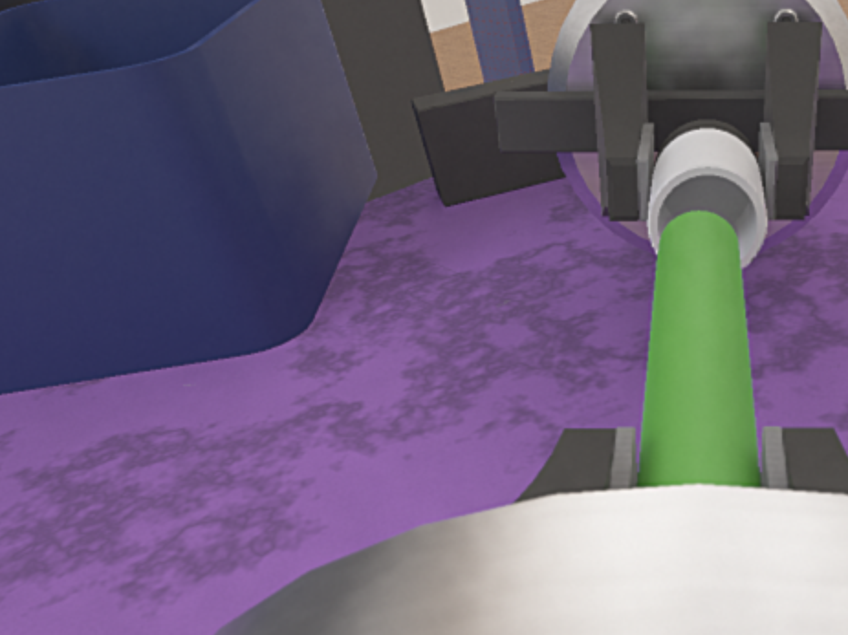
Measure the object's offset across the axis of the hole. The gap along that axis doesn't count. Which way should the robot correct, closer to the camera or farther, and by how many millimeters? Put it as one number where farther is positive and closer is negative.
-0.8 mm
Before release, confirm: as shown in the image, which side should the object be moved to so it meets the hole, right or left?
Right
